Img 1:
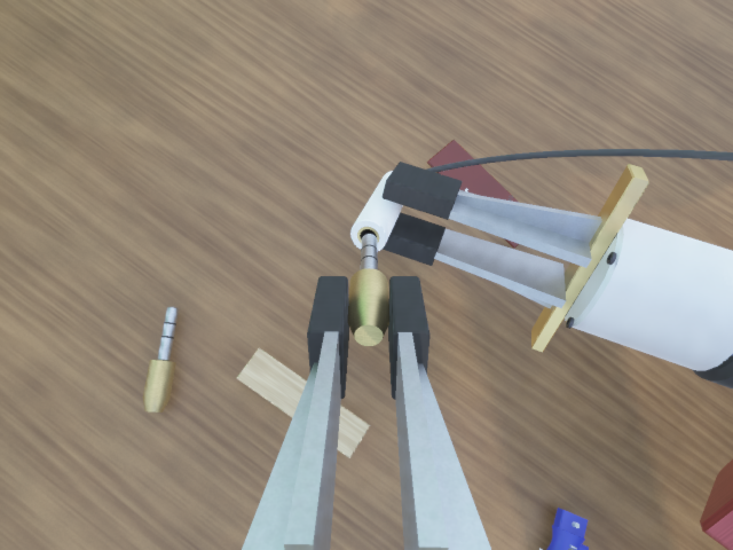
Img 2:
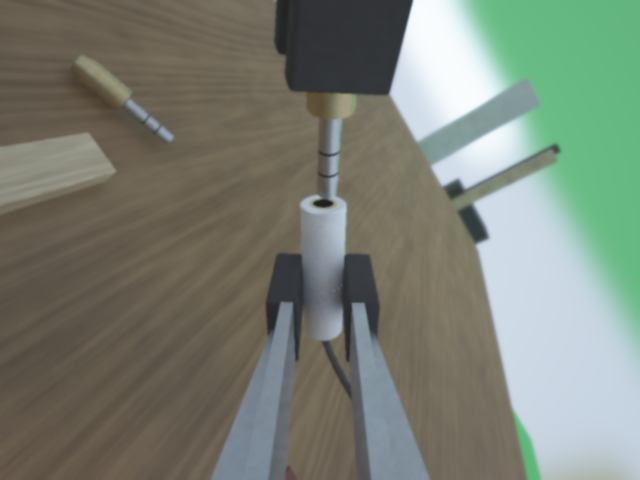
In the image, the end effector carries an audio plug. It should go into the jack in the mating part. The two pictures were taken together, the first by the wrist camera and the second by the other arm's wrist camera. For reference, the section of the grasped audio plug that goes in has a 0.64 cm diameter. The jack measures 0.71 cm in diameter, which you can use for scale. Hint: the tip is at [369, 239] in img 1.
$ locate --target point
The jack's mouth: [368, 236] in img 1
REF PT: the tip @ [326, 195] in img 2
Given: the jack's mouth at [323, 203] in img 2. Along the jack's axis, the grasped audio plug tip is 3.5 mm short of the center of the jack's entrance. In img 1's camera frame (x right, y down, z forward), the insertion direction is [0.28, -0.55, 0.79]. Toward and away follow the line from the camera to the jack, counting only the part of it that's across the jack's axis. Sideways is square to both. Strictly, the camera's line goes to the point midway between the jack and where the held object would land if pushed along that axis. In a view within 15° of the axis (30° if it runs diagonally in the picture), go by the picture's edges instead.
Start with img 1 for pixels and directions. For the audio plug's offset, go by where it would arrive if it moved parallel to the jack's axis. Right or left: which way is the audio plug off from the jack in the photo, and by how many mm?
Right, 1 mm
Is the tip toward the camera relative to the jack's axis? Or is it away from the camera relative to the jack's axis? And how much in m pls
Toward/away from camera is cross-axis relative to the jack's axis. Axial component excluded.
Toward, 0.001 m
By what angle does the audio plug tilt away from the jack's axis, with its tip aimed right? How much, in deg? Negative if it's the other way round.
-14
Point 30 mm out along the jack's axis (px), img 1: [346, 276]
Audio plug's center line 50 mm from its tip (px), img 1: [368, 322]
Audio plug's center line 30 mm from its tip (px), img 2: [330, 107]
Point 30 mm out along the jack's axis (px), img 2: [323, 110]
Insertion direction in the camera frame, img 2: [0.01, 0.86, 0.50]
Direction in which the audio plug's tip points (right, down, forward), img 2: [-0.01, 0.71, 0.70]
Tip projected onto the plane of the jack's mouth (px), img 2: [326, 205]
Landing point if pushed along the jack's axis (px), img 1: [371, 235]
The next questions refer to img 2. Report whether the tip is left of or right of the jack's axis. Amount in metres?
Right, 0.001 m
